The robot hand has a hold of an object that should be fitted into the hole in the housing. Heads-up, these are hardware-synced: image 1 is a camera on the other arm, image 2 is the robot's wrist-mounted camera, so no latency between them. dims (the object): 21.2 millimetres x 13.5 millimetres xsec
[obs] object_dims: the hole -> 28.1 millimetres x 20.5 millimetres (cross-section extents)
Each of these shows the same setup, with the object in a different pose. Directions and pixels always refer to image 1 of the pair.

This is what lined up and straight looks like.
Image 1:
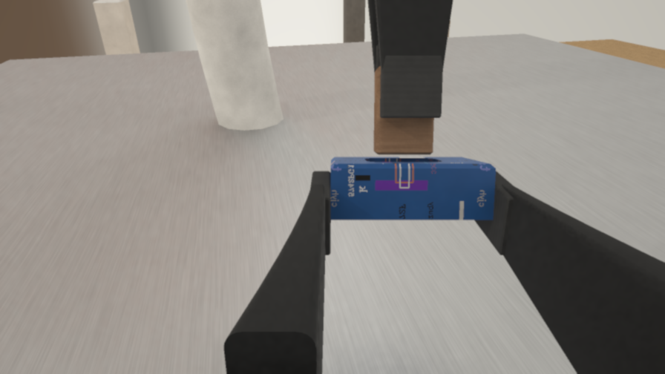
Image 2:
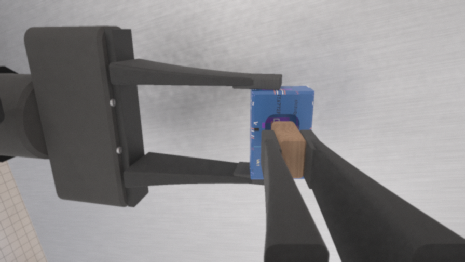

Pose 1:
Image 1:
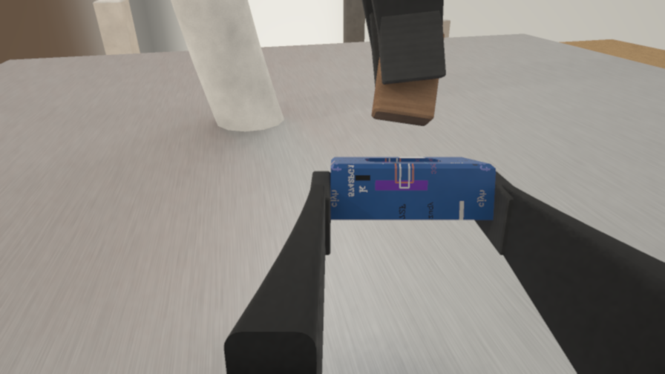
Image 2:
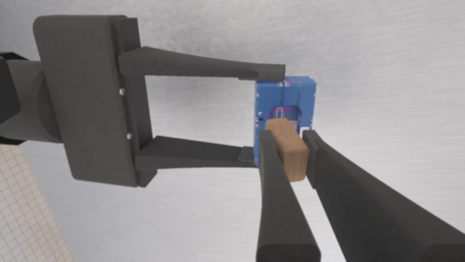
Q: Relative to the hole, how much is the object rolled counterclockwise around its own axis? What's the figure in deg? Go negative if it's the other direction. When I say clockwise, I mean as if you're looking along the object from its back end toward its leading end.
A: 0

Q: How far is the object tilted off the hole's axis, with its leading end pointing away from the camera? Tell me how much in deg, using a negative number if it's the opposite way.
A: -14
